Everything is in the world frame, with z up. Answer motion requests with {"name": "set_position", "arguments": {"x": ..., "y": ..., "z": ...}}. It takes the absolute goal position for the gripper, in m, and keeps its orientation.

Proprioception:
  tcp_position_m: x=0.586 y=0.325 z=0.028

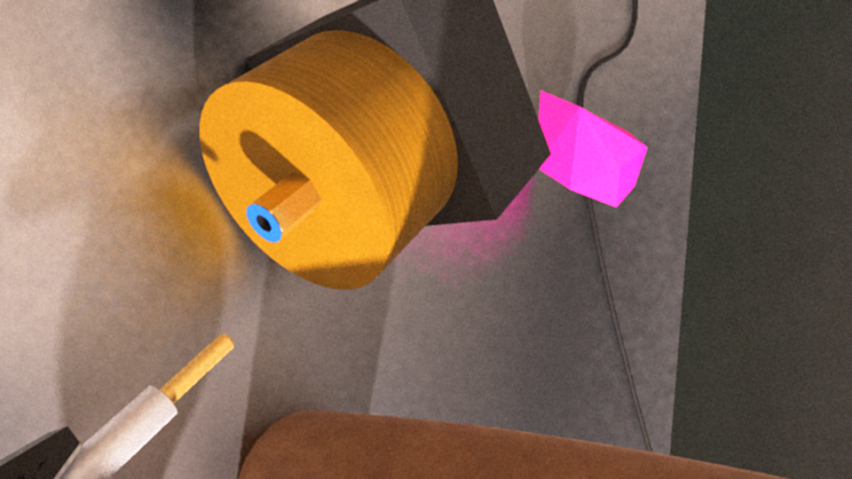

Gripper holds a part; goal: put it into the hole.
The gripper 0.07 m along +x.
{"name": "set_position", "arguments": {"x": 0.656, "y": 0.325, "z": 0.028}}
